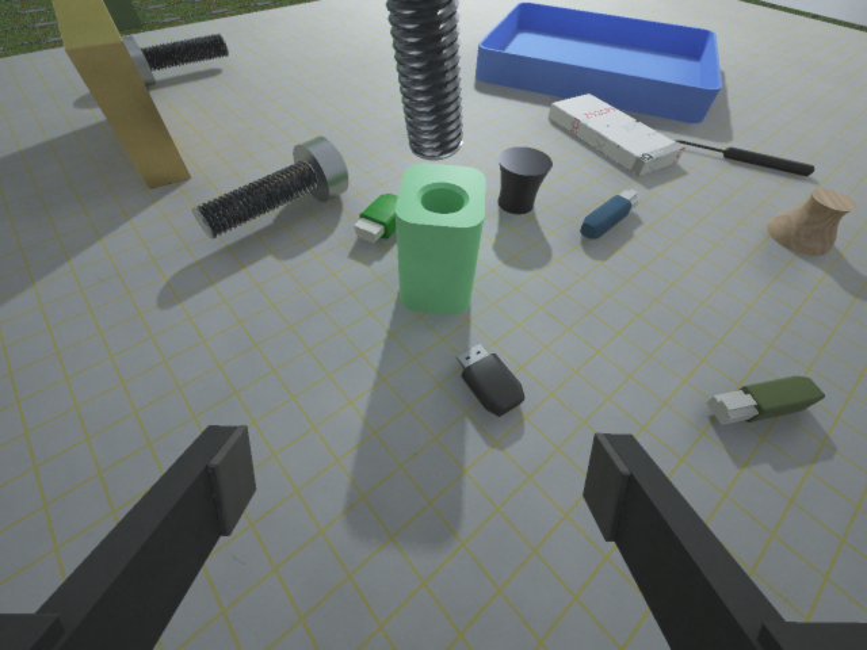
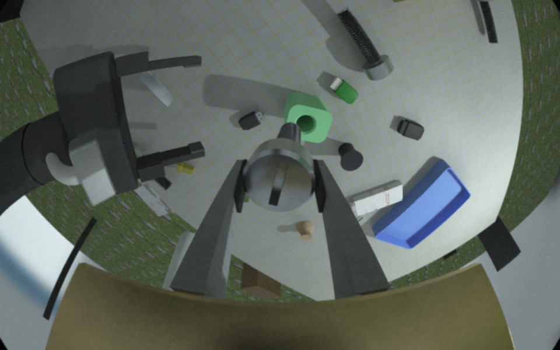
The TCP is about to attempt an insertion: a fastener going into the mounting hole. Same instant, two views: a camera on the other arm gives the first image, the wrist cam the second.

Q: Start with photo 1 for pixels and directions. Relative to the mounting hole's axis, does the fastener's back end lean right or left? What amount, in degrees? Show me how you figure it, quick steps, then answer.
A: Tip at (436, 144)
30 mm back along its center line: (427, 53)
If it were straight, that would be at (440, 47)
The difference has a component of 12.2 px left
At about 3.35 px/mm, that's 12.2 / 3.35 = 3.6 mm
Its back end leans asin(3.6 / 30) = 7° that way, so its tip points right
Answer: 7° left

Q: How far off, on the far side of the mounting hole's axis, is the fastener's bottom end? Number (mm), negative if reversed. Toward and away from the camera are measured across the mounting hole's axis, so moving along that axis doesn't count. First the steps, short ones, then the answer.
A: Photo 1: tip at (436, 144), mounting hole at (442, 197)
Photo 2: tip at (290, 132), mounting hole at (305, 124)
Let g be the gap along the axis, d the offset away from photo 1's camera, and s the offset to the right in photo 1
s ≈ -3.6 mm
In photo 1 it looks 18.2 mm out along the axis: 0.82 g + 0.57 d + 0.01 s = 18.2
In photo 2 it looks -15.2 mm across the axis (right is positive): 0.89 d - 0.45 s = -15.2
Solving: g = 35.4 mm, d = -18.9 mm
Answer: -18.9

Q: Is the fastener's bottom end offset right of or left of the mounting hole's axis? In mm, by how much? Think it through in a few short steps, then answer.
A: Tip at (436, 144), mounting hole at (442, 197)
Gap along the axis ≈ 35.0 mm
Pushed straight in, it lands at (433, 222)
Its miss has a component of 8.1 px left
Scale that way ≈ 2.24 px/mm
Offset = 8.1 / 2.24 = 3.6 mm
Answer: 3.6 mm left

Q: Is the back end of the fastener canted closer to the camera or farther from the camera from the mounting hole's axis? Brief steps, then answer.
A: If it were straight, the fastener would be seen about 62° from end-on
It's seen about 55° from end-on
Its back end leans 62 - 55 = 7° closer to the camera, so its tip points farther from the camera
Answer: Closer
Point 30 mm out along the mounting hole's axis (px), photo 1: (446, 132)
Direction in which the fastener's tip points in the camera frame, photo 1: [0.09, 0.50, 0.86]
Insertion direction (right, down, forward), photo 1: [-0.03, 0.61, 0.79]
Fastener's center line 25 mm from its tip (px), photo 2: (288, 141)
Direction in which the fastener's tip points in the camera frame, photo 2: [0.12, -0.48, 0.87]
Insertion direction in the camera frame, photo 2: [0.00, -0.60, 0.80]
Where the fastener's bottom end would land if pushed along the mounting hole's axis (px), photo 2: (289, 118)

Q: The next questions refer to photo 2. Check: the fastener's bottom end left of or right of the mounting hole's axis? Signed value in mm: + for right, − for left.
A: -16.2

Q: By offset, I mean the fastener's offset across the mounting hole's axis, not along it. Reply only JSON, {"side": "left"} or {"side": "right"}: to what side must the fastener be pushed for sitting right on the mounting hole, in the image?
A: {"side": "right"}

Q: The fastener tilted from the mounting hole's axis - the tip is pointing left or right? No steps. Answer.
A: Right

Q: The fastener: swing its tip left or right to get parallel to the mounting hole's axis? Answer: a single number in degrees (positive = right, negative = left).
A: -5
